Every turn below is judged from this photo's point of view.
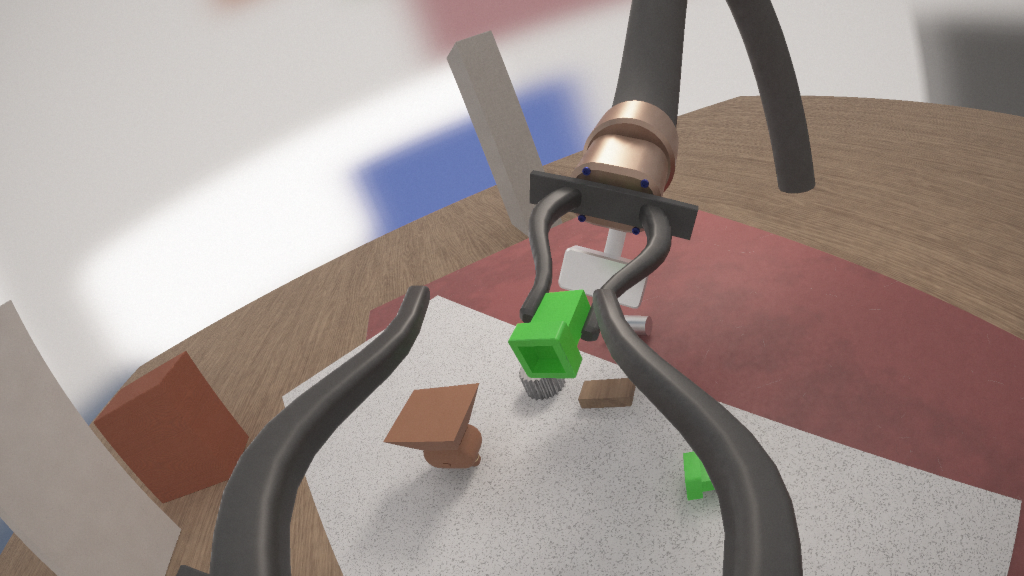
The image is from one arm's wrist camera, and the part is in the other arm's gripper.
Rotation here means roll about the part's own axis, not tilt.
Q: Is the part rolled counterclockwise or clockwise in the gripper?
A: counterclockwise
